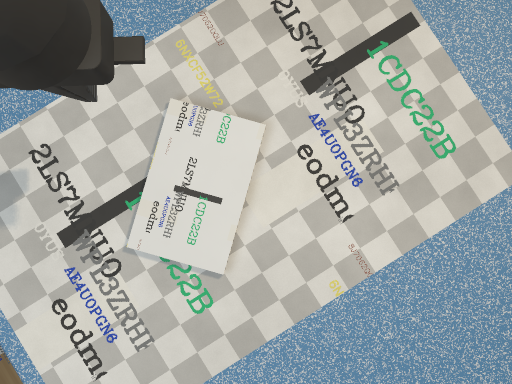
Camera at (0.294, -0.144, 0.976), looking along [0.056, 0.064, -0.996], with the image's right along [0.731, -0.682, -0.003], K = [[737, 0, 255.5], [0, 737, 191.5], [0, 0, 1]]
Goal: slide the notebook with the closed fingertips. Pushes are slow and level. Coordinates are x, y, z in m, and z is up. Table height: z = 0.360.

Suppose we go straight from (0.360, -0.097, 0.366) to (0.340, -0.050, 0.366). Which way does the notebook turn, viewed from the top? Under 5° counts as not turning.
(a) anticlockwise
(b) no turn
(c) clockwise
a
